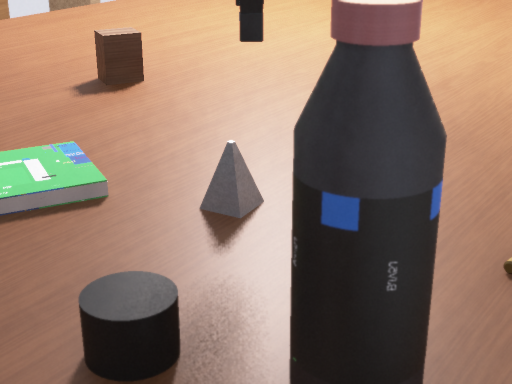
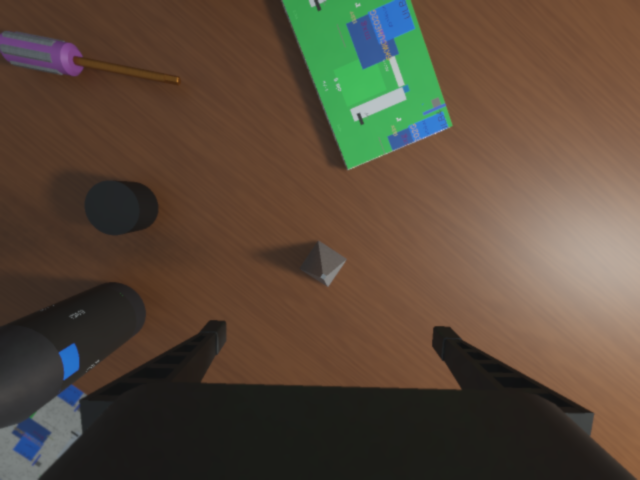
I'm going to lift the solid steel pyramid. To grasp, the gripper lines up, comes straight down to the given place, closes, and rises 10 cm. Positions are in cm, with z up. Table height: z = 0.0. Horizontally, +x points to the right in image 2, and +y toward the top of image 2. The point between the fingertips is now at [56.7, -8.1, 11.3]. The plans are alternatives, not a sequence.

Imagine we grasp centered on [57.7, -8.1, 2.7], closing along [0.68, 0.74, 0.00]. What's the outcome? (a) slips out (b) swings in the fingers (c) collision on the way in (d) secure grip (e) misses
e

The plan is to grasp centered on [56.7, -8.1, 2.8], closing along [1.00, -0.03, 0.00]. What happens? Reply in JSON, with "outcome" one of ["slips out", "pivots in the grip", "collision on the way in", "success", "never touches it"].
{"outcome": "slips out"}

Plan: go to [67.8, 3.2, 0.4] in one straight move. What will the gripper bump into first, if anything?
The notebook

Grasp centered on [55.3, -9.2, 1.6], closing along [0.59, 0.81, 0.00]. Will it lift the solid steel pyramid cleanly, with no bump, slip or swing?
Yes

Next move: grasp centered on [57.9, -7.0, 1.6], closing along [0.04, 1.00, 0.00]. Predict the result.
It slips out as the fingers close.

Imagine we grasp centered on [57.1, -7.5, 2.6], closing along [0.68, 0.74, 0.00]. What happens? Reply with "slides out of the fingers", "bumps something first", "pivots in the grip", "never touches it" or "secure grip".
secure grip
